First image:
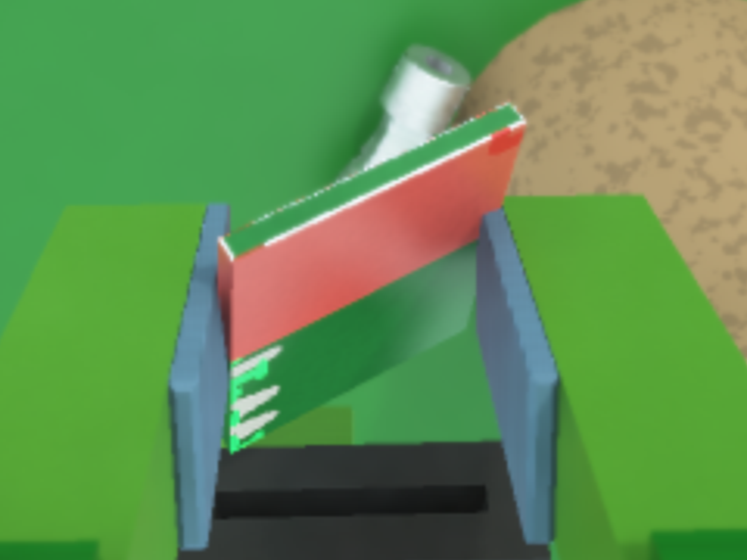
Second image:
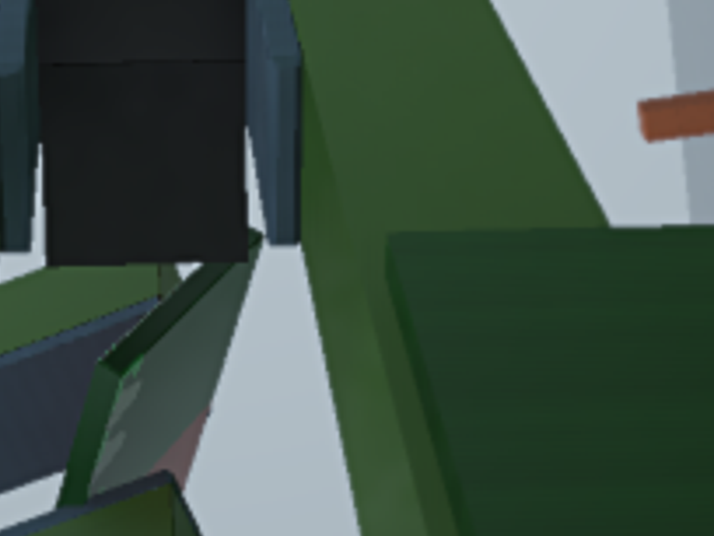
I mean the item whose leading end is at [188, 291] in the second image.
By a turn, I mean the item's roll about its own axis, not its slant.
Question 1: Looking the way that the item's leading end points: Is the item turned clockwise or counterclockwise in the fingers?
counterclockwise
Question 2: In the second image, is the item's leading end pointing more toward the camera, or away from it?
toward
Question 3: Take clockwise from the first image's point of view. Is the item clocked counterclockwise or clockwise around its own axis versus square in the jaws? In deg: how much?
counterclockwise, 30°
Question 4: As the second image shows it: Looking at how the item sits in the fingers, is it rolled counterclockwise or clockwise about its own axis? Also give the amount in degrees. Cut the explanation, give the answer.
clockwise, 30°
